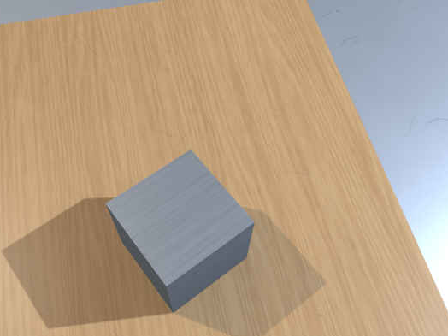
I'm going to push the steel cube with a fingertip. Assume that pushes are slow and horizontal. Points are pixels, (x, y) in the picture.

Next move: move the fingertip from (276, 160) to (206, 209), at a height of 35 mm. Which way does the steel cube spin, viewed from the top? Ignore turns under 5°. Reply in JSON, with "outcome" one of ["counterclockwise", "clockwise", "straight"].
{"outcome": "straight"}
